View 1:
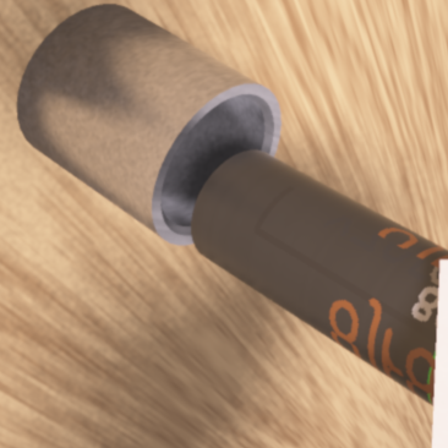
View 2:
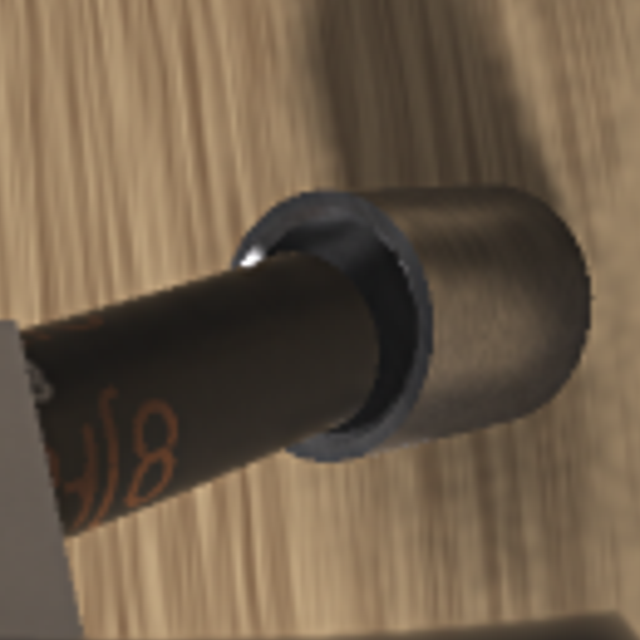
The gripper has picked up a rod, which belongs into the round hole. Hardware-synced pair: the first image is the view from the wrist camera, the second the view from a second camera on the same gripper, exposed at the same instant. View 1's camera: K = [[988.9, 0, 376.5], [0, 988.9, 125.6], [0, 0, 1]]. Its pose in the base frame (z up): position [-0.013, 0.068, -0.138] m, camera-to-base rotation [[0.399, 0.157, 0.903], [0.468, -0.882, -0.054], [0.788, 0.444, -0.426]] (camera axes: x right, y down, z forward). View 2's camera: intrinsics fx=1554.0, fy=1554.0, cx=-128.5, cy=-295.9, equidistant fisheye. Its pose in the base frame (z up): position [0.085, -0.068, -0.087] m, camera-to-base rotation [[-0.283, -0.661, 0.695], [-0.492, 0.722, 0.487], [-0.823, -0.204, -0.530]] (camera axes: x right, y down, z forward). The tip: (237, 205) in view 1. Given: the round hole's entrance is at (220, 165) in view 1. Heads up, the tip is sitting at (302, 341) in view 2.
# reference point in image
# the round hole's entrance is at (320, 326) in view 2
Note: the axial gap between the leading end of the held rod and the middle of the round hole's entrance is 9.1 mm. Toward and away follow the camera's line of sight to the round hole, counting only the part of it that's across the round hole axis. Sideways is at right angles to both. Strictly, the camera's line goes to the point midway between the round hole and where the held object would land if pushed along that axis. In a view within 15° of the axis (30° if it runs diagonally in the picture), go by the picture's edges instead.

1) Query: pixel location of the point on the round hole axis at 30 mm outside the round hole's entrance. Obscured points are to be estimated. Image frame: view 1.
(349, 248)

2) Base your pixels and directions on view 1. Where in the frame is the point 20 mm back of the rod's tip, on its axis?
(320, 254)

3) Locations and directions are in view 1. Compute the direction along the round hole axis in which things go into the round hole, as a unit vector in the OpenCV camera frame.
[-0.79, -0.44, 0.43]

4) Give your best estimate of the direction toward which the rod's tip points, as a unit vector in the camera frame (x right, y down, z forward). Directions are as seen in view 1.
[-0.75, -0.35, 0.56]

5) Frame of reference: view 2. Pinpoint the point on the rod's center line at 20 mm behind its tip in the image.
(181, 386)

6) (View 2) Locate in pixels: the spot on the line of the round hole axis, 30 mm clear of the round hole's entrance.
(137, 345)

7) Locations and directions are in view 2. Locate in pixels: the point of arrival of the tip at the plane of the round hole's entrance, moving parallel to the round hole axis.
(352, 335)

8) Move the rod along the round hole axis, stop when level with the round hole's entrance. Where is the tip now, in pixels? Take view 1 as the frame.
(200, 181)

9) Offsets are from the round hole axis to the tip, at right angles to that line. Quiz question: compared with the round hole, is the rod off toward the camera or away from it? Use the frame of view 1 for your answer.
Toward it

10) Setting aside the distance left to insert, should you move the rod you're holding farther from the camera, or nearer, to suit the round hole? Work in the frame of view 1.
Farther

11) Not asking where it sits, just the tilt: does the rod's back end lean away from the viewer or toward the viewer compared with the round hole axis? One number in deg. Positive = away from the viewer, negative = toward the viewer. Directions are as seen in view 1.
-9

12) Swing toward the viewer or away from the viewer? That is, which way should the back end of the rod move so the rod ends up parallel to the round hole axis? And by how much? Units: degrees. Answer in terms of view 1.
away, 9 deg

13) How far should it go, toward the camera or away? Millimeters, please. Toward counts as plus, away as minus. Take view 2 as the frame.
-5 mm

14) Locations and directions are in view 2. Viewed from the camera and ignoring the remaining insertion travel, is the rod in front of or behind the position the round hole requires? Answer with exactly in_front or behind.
in_front
